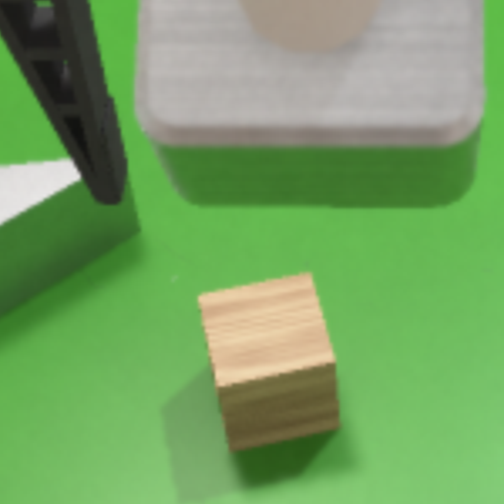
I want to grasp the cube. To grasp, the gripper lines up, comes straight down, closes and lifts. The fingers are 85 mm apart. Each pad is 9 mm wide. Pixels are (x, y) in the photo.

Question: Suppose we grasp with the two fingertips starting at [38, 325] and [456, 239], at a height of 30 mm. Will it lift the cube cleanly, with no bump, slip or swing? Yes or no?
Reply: No
